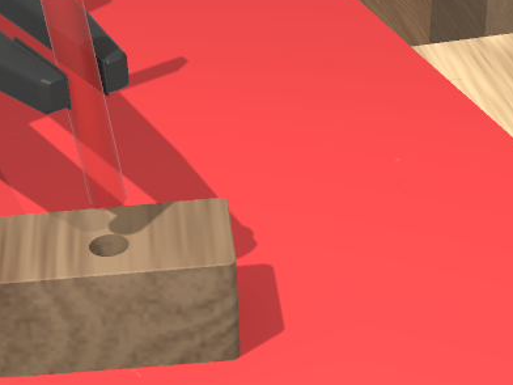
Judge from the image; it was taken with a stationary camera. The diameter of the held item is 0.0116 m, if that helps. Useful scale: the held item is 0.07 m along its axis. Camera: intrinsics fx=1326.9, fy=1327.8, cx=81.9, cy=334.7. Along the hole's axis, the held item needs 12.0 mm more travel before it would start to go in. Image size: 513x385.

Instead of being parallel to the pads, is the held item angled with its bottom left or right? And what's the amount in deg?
right, 5 degrees

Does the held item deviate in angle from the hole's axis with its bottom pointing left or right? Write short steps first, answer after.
Bottom at (109, 201)
50 mm back along its center line: (74, 52)
If it were straight, that would be at (92, 51)
The difference has a component of 18.5 px left
At about 3.51 px/mm, that's 18.5 / 3.51 = 5.3 mm
Its upper end leans asin(5.3 / 50) = 6° that way, so its bottom points right
Answer: right

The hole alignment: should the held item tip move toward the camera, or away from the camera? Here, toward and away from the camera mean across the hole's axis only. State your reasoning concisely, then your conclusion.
Bottom at (109, 201), hole at (109, 245)
Gap along the axis ≈ 12.0 mm
Pushed straight in, it lands at (112, 234)
Its miss has a component of 10.9 px away from the camera
Scale that way ≈ 1.76 px/mm
Offset = 10.9 / 1.76 = 6.2 mm
Answer: toward
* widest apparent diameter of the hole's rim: 40 px
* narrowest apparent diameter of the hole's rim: 22 px
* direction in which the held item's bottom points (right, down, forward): [0.21, 0.79, 0.58]
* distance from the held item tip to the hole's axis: 6.4 mm
